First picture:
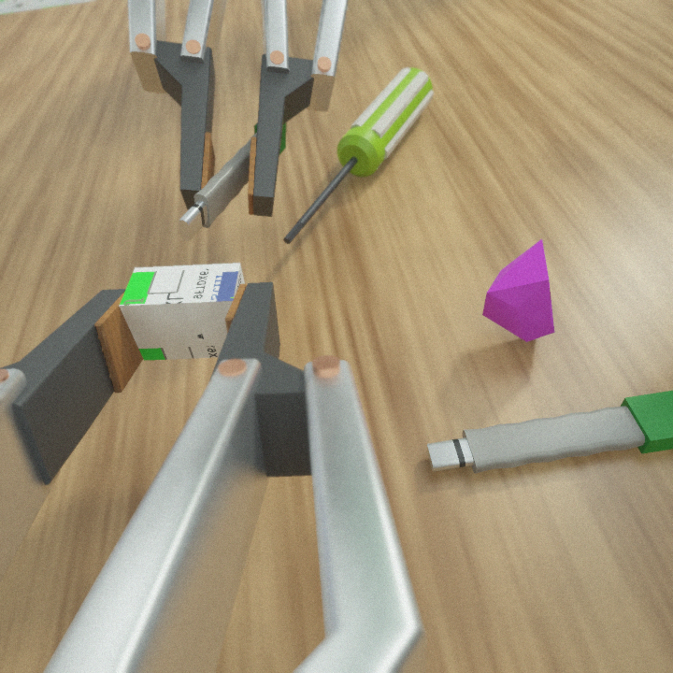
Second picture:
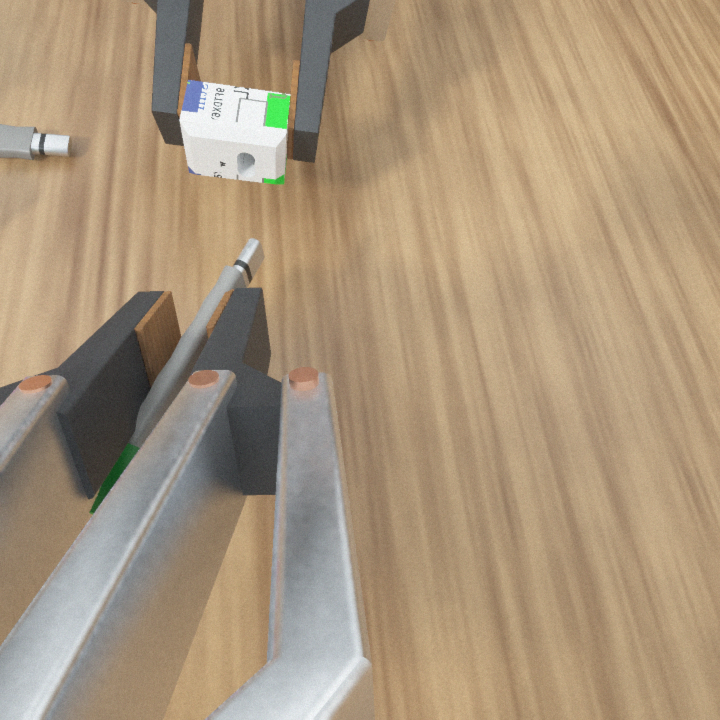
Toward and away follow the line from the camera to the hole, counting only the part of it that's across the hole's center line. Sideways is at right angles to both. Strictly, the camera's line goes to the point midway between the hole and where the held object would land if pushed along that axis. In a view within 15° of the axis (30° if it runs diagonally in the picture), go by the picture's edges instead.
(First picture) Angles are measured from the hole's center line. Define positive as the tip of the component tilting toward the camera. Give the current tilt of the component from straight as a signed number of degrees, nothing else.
-10
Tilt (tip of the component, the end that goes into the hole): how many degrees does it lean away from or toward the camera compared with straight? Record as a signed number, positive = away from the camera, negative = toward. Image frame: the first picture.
10°
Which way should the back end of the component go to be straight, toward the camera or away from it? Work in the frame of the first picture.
Away from the camera, by 10°.
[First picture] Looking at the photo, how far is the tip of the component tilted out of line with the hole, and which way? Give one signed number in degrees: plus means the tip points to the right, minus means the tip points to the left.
-17°
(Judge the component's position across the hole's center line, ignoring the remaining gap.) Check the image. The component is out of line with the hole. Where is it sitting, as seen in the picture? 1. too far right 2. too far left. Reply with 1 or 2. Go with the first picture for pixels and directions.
2
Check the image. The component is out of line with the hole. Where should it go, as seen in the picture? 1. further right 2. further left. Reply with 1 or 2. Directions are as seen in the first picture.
1
